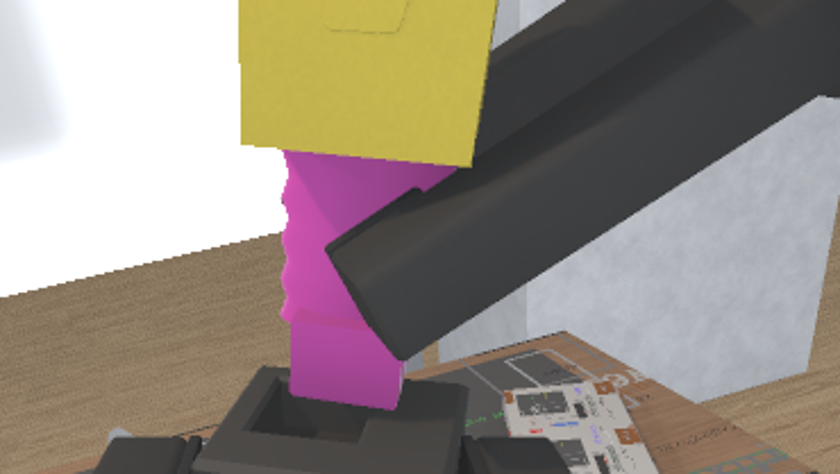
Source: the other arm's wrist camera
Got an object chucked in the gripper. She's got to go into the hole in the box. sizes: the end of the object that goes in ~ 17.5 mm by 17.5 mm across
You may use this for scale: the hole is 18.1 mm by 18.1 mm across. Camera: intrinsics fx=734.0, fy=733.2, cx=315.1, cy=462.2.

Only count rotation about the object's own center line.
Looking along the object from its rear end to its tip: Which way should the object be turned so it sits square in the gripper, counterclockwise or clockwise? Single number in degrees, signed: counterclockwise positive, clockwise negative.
+27.6
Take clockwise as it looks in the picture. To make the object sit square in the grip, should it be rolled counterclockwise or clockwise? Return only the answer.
counterclockwise
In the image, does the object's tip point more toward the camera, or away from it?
away
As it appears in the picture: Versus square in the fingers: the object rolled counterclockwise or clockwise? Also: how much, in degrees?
27.6 deg clockwise
